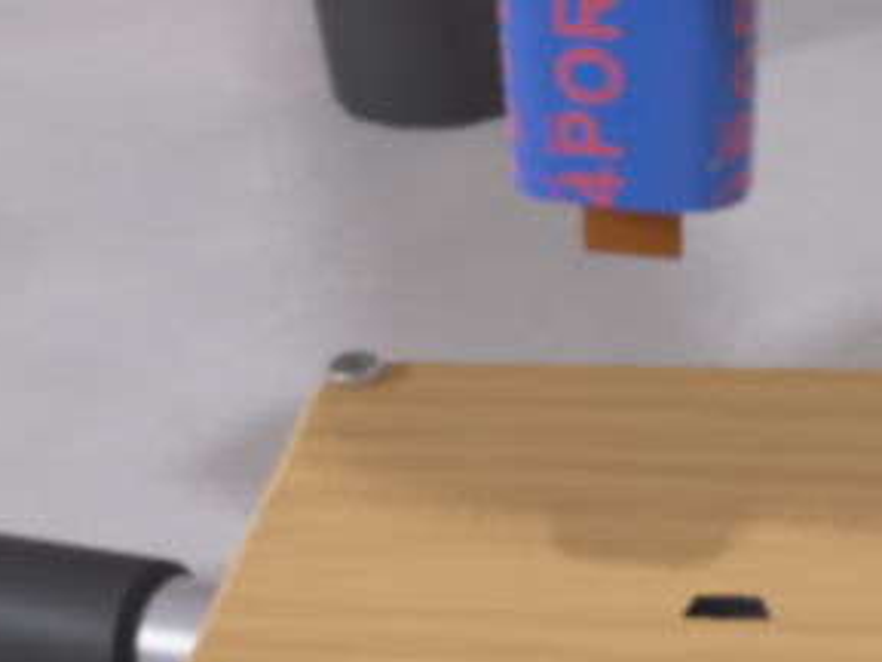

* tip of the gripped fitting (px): (635, 248)
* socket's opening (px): (727, 607)
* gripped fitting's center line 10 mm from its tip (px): (633, 117)
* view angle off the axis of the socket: 49 degrees
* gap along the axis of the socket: 35 mm
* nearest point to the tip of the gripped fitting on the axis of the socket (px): (718, 260)
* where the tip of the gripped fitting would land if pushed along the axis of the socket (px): (660, 593)

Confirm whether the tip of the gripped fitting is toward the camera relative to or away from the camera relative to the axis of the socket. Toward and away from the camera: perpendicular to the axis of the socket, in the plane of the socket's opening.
away

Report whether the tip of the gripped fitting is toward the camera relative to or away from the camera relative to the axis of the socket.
away

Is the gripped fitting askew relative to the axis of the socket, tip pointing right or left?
left

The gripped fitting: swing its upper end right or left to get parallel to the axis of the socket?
left

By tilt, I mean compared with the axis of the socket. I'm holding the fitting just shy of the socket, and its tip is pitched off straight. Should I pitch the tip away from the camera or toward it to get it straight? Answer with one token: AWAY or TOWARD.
AWAY

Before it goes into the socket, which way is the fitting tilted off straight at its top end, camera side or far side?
Far side
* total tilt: 5 degrees
